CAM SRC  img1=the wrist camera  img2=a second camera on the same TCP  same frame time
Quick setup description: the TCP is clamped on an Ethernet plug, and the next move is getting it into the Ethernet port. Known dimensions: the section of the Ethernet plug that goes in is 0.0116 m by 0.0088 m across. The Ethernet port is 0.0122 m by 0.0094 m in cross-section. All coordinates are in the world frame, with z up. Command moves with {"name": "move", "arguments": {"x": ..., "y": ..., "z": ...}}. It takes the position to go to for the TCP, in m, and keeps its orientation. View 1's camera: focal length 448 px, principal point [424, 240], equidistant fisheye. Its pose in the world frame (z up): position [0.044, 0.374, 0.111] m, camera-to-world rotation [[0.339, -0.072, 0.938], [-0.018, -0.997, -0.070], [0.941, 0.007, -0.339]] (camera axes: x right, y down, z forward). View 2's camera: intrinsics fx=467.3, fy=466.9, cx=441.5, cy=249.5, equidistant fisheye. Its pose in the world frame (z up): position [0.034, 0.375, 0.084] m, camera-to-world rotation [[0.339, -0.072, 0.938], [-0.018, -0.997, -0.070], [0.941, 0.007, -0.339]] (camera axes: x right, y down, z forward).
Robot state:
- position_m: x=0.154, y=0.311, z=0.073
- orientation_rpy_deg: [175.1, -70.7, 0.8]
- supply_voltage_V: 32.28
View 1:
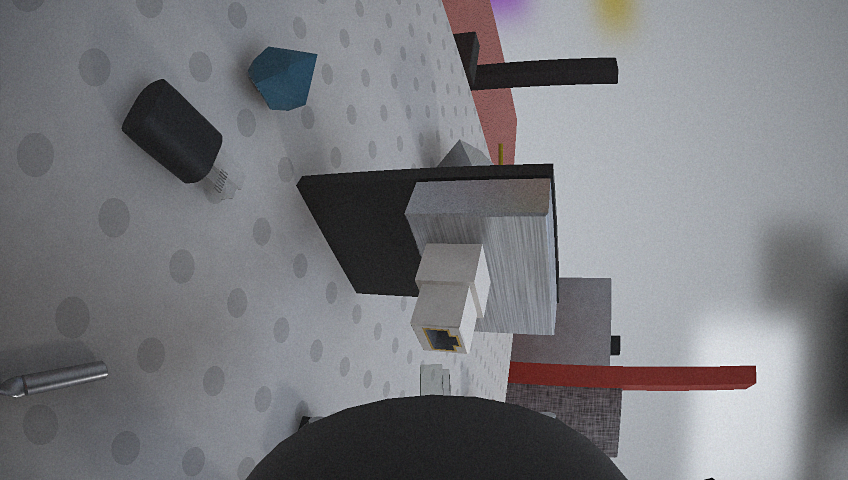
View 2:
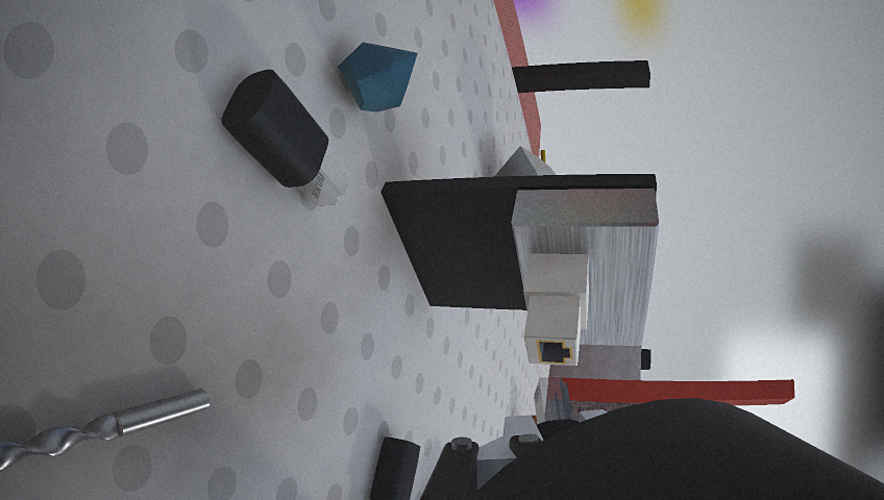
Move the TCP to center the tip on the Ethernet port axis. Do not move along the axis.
{"name": "move", "arguments": {"x": 0.154, "y": 0.311, "z": 0.073}}
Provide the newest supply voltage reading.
32.28 V
